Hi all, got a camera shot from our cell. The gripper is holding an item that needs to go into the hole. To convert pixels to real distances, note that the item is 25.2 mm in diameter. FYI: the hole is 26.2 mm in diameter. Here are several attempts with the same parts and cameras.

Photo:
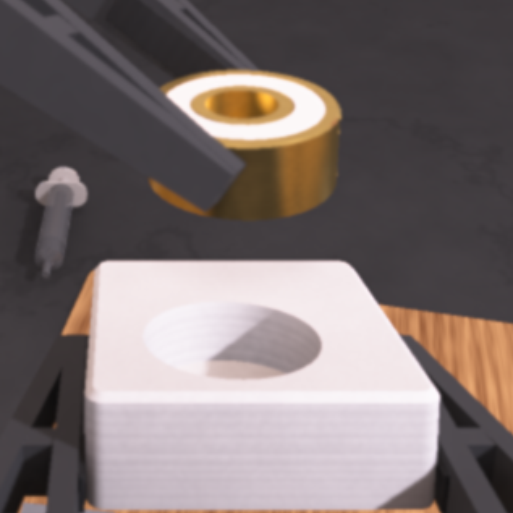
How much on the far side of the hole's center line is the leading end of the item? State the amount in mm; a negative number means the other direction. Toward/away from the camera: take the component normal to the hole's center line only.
-8.3
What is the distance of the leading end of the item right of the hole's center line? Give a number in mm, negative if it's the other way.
0.9
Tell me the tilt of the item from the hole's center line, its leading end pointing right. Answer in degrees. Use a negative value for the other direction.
0.1

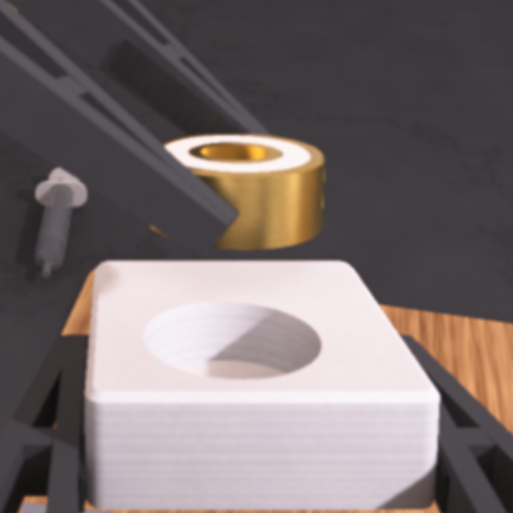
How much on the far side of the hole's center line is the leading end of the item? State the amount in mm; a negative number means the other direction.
0.0
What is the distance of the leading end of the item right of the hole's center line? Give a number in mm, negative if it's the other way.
0.0
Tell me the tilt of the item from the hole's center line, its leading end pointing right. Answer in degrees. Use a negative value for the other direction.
0.0

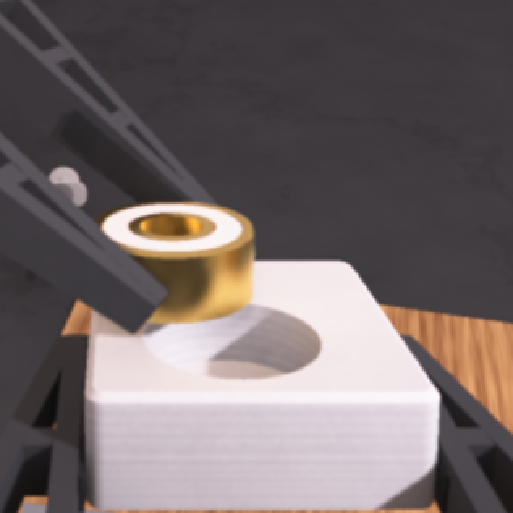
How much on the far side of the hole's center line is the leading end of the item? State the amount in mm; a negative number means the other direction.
6.5
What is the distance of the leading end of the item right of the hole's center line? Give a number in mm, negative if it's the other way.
-9.1
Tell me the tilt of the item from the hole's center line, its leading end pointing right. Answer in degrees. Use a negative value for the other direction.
0.4
